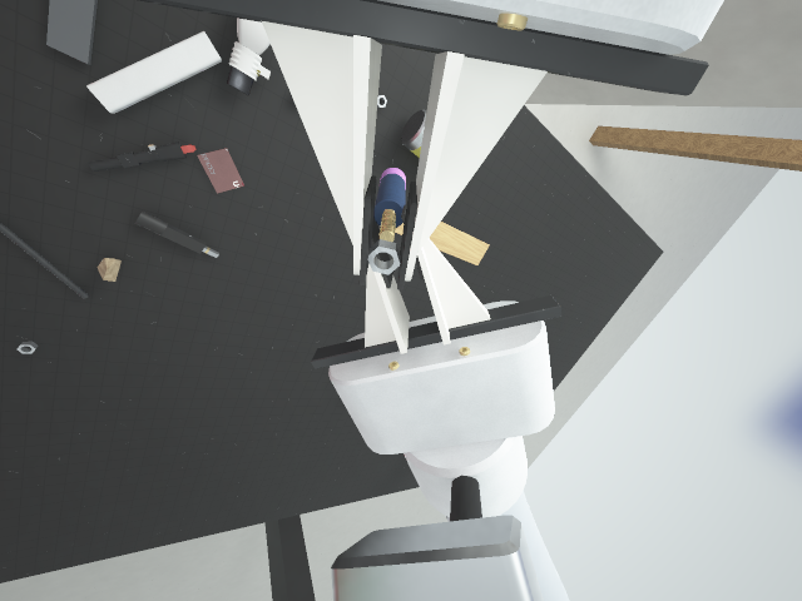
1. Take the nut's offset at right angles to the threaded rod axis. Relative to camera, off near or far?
Near
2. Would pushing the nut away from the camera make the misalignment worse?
No
